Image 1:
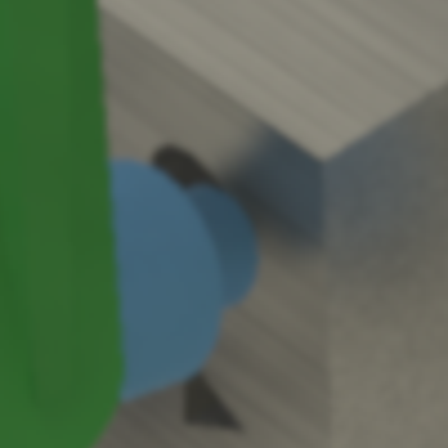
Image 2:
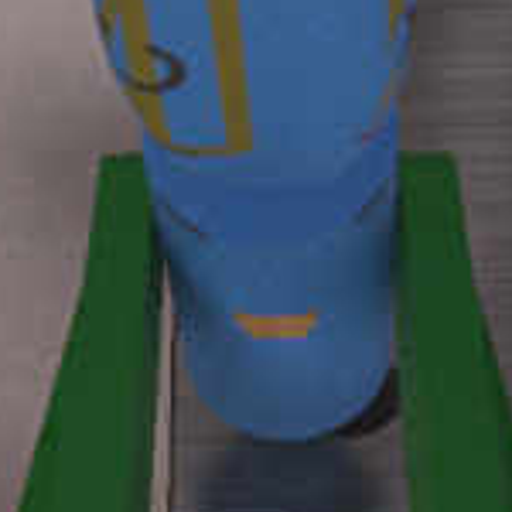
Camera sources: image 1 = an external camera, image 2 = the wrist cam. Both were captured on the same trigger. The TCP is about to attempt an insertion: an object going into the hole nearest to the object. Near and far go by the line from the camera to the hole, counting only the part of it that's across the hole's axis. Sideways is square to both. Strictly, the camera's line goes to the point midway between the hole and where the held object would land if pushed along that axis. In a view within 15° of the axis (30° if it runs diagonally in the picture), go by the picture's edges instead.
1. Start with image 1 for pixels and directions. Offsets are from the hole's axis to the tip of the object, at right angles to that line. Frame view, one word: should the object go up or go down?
up
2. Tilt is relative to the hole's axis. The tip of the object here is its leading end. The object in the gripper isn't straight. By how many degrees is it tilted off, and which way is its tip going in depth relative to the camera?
15°, tip away from the camera
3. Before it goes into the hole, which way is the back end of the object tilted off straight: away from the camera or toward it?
The back end is tilted 15° toward the camera.
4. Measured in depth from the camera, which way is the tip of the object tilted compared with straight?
Away from the camera
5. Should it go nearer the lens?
No
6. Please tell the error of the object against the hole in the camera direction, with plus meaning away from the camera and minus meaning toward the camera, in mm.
-3.0 mm
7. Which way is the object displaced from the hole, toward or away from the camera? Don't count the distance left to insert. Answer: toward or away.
toward
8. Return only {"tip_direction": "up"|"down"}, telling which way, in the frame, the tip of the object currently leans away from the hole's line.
{"tip_direction": "down"}
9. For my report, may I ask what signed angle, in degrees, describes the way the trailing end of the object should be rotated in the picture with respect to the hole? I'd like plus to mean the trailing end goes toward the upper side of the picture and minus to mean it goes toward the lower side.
-10°
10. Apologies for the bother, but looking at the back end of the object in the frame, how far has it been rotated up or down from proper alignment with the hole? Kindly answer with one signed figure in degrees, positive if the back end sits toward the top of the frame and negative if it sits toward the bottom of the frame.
+10°
